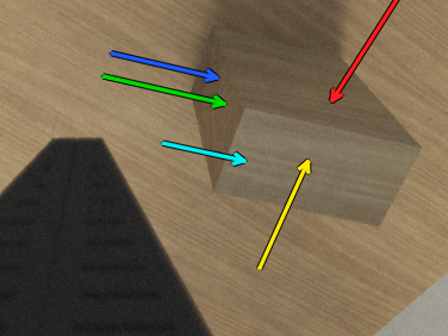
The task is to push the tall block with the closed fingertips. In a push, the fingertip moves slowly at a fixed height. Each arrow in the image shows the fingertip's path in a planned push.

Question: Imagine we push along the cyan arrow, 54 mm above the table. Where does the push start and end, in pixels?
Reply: From (163, 143) to (244, 160)

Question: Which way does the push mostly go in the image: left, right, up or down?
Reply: right

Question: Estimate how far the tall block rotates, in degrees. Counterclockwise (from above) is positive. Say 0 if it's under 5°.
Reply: 20
